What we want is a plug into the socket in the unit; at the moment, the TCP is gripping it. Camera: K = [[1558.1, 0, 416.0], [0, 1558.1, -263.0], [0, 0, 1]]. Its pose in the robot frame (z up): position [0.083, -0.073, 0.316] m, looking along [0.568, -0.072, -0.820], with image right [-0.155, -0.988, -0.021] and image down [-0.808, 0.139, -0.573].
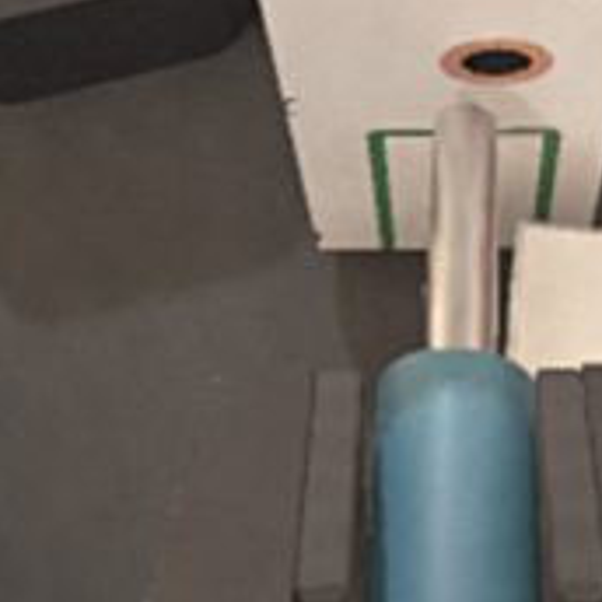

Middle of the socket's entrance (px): (496, 62)
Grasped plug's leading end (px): (465, 116)
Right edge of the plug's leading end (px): (488, 116)
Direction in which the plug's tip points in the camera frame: [0.05, -0.63, 0.78]
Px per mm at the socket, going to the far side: 6.4
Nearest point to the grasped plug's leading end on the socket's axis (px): (497, 103)
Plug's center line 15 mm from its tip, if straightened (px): (471, 367)
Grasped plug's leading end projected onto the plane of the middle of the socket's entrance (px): (464, 75)
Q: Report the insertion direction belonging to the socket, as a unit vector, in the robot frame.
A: [0.99, -0.15, 0.00]
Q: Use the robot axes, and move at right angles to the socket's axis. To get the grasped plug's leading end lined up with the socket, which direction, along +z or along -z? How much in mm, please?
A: 2 mm +z
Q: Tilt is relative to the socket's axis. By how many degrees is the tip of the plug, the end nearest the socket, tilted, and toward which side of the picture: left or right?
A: 2° to the right
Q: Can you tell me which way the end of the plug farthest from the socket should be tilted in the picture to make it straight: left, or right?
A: Right
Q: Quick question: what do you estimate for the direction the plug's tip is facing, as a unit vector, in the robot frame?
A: [0.94, -0.19, -0.28]
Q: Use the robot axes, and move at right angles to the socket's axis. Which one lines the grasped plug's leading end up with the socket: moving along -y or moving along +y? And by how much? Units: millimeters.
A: 2 mm -y
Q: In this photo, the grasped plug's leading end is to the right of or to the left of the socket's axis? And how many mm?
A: 2 mm left
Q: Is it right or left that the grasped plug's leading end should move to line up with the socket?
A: Right
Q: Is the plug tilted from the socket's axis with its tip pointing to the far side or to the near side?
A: Far side
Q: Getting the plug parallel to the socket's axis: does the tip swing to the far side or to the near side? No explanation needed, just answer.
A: Near side
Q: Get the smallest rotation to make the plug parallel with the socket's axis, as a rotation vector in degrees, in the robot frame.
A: [-2, -16, 3]
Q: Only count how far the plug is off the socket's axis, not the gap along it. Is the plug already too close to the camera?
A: No
